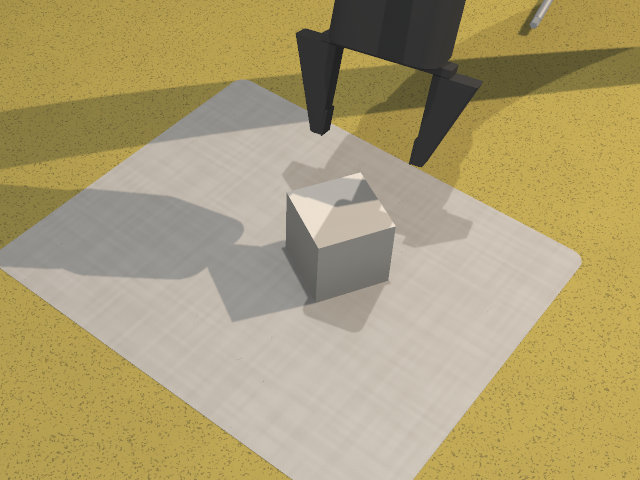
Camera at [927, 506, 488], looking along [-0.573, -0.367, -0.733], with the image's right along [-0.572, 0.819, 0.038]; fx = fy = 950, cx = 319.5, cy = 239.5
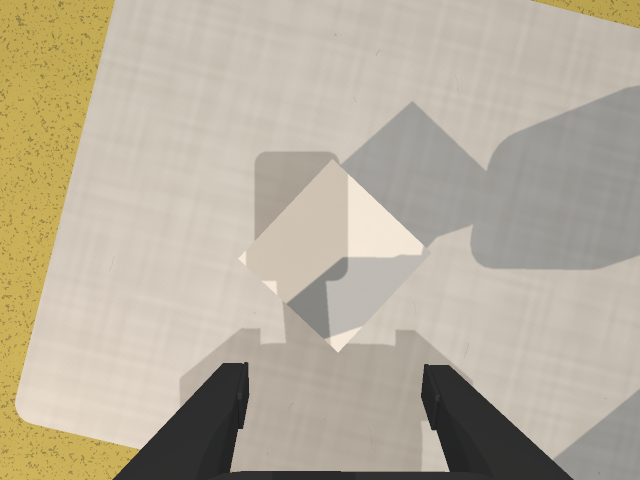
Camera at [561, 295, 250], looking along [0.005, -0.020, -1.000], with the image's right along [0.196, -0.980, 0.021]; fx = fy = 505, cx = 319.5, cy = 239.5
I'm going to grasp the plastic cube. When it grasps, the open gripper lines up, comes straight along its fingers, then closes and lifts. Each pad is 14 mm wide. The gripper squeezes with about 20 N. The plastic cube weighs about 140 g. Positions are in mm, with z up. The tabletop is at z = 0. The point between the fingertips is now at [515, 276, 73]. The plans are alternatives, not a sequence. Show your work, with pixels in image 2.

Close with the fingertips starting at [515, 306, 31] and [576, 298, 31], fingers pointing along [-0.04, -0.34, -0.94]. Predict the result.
Open fingertips: [263, 338] and [308, 205]
Their height above the table: 31 mm
Way in: a finger hits the plastic cube at [297, 196].
Answer: A finger hits the plastic cube on the way in.

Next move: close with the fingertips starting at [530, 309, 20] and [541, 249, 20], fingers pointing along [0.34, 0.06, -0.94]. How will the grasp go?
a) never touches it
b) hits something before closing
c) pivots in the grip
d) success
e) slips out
Open fingertips: [264, 301] and [398, 303]
Their height above the table: 20 mm
Way in: clear.
The fingers overlap it by 37 mm from their tips.
They meet a corner or a slope.
That's too steep for friction to hold.
Answer: e

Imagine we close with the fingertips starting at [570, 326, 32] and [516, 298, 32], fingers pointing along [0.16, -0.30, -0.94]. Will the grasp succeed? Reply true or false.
Open fingertips: [242, 205] and [280, 341]
Their height above the table: 32 mm
Way in: clear.
The fingers overlap it by 22 mm from their tips.
They meet a corner or a slope.
That's too steep for friction to hold.
Answer: false

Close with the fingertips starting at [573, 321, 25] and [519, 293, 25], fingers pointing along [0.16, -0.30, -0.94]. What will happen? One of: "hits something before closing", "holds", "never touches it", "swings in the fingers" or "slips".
Open fingertips: [257, 202] and [294, 334]
Their height above the table: 25 mm
Way in: clear.
The fingers overlap it by 31 mm from their tips.
They meet a corner or a slope.
That's too steep for friction to hold.
Answer: slips

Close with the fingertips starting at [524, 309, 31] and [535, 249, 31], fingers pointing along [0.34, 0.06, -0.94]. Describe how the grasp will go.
Open fingertips: [260, 317] and [401, 319]
Their height above the table: 31 mm
Way in: clear.
The fingers overlap it by 24 mm from their tips.
They meet a corner or a slope.
That's too steep for friction to hold.
Answer: It slips out as the fingers close.

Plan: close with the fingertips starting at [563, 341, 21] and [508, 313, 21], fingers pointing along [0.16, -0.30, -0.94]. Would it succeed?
Open fingertips: [209, 216] and [245, 346]
Their height above the table: 21 mm
Way in: clear.
Between the pads: nothing. They close 7 mm to the side of it.
Answer: No.
